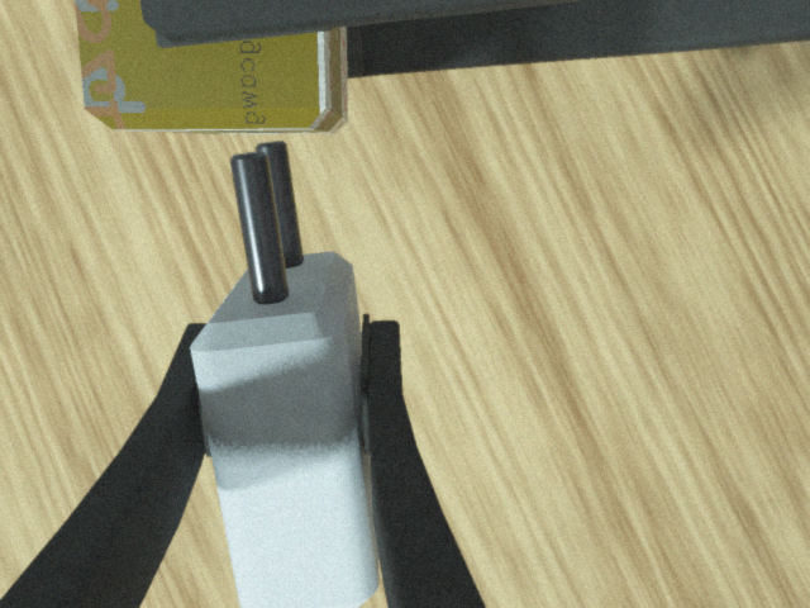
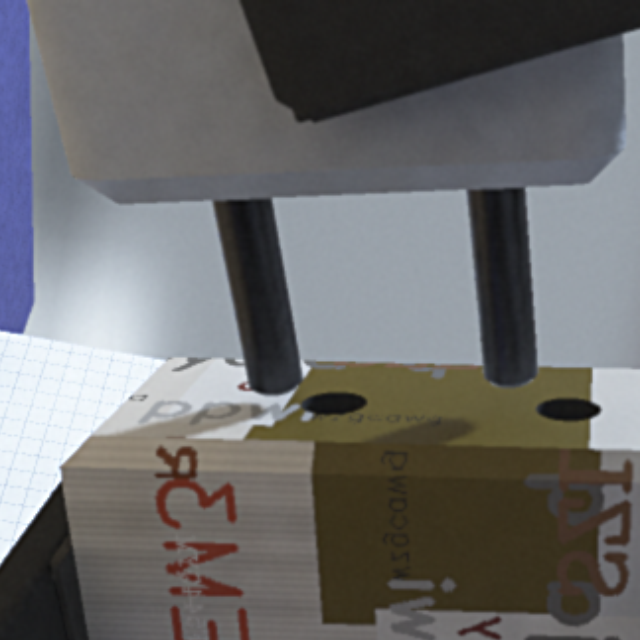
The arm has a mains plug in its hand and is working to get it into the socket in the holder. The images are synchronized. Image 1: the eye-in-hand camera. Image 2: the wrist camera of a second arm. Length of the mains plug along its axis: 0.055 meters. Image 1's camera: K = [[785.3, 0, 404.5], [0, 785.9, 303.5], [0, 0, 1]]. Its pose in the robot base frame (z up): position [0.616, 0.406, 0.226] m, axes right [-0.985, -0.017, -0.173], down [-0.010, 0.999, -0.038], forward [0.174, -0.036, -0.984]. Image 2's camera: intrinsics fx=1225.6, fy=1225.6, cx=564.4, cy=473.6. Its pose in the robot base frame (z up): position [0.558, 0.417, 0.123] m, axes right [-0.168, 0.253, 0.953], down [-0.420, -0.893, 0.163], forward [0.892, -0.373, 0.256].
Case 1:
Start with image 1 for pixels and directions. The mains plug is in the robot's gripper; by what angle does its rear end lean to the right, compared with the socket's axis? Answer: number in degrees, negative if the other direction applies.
6

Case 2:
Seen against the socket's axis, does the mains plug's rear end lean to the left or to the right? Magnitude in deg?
6° right
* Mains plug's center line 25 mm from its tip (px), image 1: (290,337)
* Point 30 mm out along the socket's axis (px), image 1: (266,375)
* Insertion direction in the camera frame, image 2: [-0.02, 0.91, 0.41]
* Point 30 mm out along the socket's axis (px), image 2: (441,9)

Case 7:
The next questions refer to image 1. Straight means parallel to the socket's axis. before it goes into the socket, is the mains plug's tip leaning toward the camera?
yes
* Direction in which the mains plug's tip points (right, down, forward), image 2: [0.05, 0.87, 0.50]

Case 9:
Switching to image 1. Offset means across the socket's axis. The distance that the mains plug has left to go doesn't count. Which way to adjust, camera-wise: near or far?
Near.

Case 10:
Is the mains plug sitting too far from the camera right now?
Yes
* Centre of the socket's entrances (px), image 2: (451,406)
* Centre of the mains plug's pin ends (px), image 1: (260,147)
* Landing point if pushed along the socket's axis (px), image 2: (394,404)
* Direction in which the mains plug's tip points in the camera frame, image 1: [-0.11, -0.96, -0.27]
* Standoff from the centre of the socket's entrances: 1.8 mm
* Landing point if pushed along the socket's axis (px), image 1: (259,132)
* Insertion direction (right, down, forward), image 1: [-0.01, -0.98, -0.20]

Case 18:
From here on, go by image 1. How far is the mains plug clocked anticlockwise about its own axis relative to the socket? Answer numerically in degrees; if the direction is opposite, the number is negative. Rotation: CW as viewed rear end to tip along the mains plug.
0
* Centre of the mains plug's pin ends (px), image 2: (393,383)
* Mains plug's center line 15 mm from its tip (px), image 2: (369,200)
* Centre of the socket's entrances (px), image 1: (255,131)

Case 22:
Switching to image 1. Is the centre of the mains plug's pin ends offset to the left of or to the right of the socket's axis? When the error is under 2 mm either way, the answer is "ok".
ok

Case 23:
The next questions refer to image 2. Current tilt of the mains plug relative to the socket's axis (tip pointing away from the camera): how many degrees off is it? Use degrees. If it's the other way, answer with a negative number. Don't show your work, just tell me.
5

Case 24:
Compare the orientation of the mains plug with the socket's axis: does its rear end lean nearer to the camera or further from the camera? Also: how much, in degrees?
5° nearer

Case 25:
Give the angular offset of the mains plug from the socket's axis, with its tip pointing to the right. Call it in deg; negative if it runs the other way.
5

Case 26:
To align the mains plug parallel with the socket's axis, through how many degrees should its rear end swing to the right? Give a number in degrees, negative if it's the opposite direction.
5
